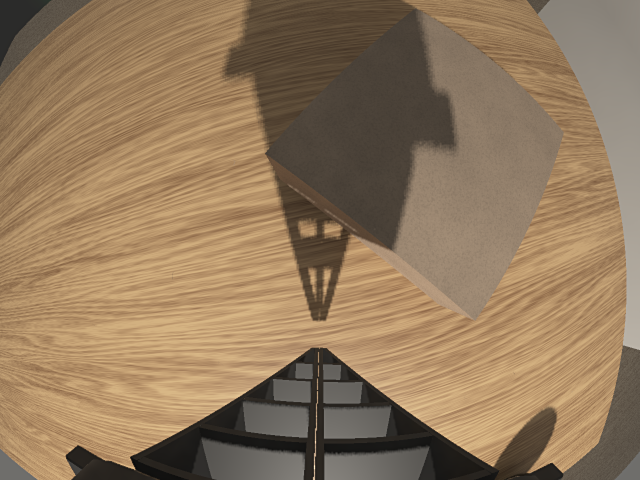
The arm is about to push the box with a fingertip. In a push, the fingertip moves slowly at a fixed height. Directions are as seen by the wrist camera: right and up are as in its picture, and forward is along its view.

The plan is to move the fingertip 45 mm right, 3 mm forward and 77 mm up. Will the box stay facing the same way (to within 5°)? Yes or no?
Yes

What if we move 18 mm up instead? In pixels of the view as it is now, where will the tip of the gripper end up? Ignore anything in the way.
(318, 322)
